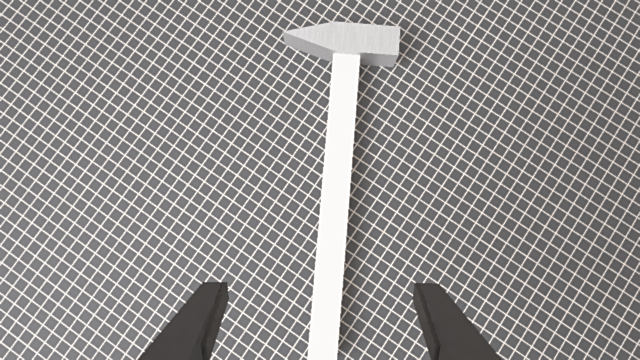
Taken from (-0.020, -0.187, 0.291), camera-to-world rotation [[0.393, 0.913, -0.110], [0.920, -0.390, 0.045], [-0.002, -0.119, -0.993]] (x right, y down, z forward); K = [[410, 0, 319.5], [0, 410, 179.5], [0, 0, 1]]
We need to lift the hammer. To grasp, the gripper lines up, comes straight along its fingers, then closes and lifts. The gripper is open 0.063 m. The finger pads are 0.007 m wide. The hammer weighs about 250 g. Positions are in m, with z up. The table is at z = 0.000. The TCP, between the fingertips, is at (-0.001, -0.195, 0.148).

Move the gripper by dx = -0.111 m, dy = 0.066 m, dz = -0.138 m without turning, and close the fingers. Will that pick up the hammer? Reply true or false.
true
